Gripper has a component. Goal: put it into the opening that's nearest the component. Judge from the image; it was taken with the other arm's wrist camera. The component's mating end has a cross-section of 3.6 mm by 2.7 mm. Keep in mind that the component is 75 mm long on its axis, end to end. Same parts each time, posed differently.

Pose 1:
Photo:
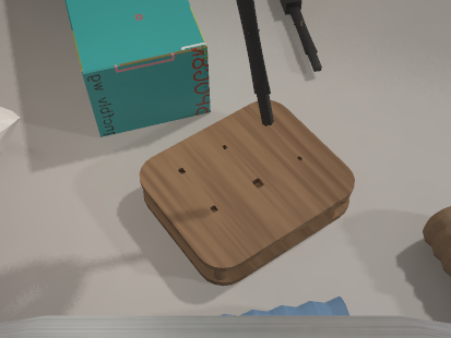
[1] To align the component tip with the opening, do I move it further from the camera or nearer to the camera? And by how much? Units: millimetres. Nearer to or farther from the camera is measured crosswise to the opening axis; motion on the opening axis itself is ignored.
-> 3 mm nearer
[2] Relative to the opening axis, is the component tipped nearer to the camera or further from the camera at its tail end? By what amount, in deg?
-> 17° further
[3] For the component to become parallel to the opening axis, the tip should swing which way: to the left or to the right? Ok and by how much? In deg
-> 13° left
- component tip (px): (268, 123)
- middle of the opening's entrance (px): (258, 183)
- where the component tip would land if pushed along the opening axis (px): (264, 177)
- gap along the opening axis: 30 mm

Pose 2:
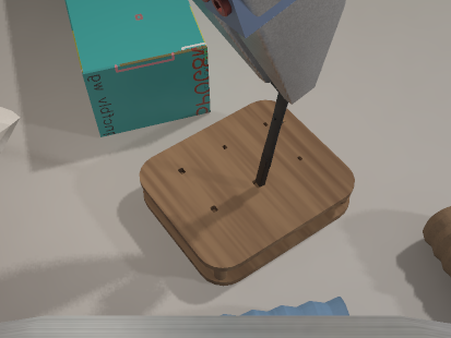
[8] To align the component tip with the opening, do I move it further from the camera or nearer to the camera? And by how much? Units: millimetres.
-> 2 mm further
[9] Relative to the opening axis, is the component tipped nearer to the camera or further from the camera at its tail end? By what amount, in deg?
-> 6° further
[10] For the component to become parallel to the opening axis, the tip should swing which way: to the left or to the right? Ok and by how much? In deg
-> 8° right
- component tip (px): (259, 183)
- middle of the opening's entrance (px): (258, 183)
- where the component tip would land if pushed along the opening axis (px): (259, 187)
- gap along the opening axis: 3 mm

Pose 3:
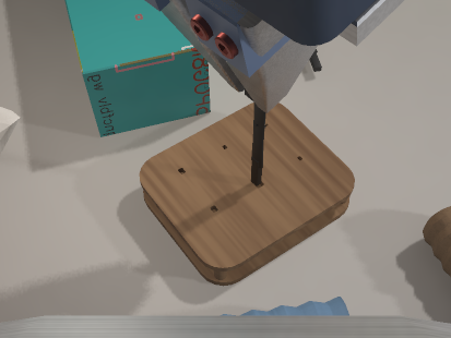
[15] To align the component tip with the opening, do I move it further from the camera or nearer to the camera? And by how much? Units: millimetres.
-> 1 mm further
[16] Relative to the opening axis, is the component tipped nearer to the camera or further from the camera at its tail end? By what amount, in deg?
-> 1° further
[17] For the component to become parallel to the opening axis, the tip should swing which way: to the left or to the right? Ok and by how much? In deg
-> 0°
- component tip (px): (256, 182)
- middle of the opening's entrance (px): (258, 183)
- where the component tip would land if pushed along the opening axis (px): (255, 184)
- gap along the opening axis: 1 mm

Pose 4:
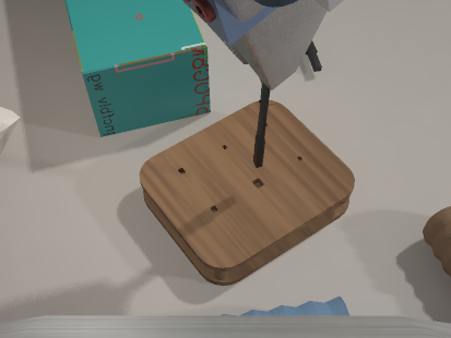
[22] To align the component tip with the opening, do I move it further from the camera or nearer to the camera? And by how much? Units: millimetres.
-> 1 mm further
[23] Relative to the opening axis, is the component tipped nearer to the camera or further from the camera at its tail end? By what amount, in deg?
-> 1° nearer
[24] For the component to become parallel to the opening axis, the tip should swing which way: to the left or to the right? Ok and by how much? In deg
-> 2° right
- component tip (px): (257, 163)
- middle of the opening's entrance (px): (258, 183)
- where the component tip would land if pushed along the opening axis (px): (256, 185)
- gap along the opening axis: 13 mm

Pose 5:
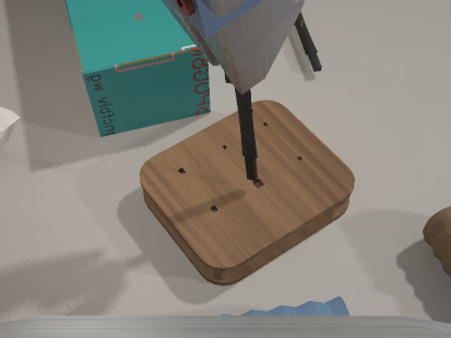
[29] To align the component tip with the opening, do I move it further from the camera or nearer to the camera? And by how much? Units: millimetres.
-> 2 mm further
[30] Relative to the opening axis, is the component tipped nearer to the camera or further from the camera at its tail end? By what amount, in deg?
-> 7° further
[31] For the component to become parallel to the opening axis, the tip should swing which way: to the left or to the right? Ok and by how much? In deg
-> 6° left
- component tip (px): (252, 177)
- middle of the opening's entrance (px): (258, 183)
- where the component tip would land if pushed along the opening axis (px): (251, 186)
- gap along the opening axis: 5 mm

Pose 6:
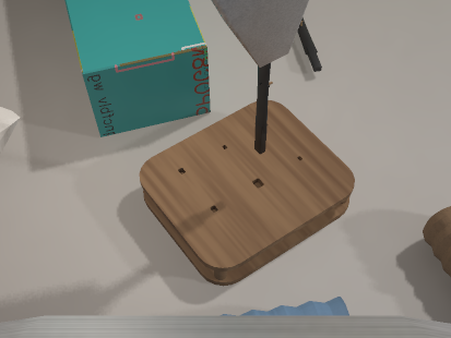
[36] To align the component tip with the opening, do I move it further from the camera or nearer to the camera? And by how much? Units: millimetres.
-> 0 mm
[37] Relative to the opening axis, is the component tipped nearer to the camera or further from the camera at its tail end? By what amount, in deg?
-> 0°
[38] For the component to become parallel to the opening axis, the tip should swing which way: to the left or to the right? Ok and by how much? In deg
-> 0°
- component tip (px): (259, 150)
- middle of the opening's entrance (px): (258, 183)
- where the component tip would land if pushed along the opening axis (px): (257, 183)
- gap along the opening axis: 20 mm

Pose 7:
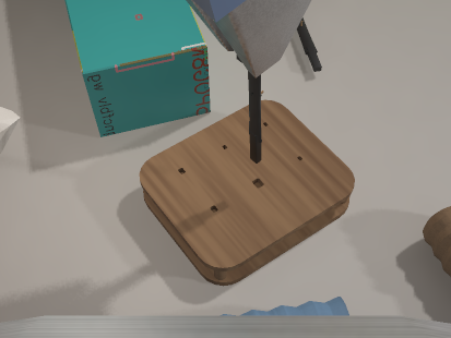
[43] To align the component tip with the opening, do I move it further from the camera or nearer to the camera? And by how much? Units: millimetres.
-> 2 mm further
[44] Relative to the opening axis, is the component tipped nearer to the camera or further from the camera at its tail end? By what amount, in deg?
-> 1° further
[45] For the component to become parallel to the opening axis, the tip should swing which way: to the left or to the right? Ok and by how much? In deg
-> 3° left
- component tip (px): (255, 159)
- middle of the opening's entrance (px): (258, 183)
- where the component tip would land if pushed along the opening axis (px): (254, 186)
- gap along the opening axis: 16 mm

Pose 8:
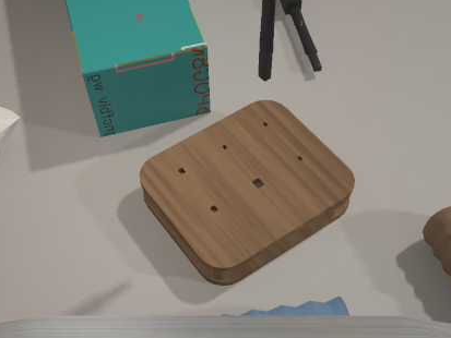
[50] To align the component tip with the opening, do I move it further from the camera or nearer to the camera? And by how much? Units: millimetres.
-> 0 mm
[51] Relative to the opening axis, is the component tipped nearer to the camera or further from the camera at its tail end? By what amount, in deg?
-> 0°
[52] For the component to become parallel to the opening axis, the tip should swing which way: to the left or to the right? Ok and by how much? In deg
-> 0°
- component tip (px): (264, 76)
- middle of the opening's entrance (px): (258, 183)
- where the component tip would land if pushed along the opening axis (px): (258, 183)
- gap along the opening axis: 54 mm
